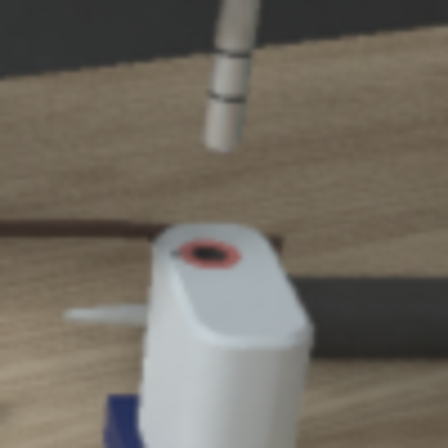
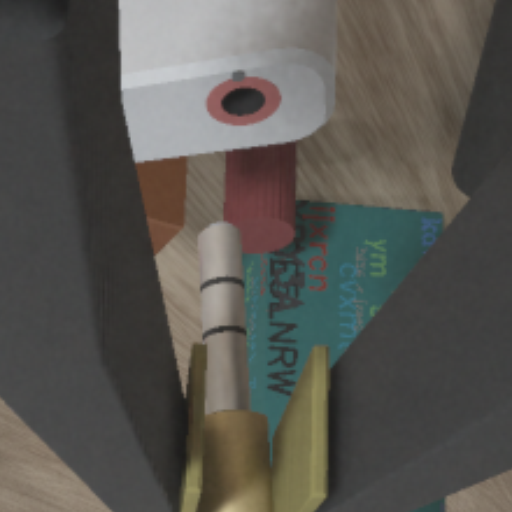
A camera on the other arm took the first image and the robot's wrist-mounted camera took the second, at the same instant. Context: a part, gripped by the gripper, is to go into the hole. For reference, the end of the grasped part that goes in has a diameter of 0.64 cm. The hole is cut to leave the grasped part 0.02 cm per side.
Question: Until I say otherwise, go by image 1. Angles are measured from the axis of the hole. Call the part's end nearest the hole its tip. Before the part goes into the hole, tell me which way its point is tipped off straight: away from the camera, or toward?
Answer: Toward

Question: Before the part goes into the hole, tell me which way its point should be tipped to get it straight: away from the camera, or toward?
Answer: Away

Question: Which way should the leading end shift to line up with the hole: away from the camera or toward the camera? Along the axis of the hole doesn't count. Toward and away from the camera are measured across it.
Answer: away
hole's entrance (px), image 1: x=209, y=254
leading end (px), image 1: x=221, y=148
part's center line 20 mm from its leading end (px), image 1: x=236, y=31
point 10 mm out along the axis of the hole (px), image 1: x=214, y=203
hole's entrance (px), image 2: x=243, y=101
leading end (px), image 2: x=218, y=229
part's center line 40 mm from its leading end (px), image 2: x=232, y=489
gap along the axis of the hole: 21.5 mm
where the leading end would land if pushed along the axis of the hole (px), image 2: x=224, y=101
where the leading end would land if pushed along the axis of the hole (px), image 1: x=208, y=262
